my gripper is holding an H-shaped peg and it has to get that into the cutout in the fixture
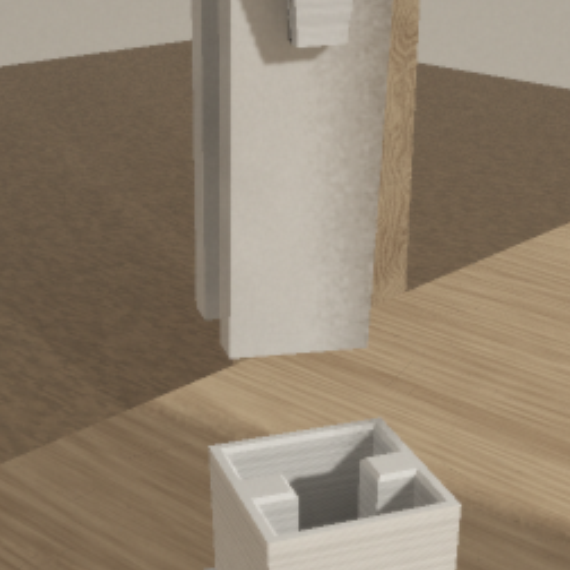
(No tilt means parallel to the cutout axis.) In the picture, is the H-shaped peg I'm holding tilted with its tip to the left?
Yes

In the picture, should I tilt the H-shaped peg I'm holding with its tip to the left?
No

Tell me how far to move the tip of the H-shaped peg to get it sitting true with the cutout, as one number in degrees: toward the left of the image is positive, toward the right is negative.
-2°

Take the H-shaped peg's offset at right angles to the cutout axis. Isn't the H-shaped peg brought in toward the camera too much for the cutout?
No

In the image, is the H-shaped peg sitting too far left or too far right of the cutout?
Left

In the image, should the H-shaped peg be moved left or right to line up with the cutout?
Right

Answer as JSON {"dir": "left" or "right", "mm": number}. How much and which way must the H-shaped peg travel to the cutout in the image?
{"dir": "right", "mm": 9.5}
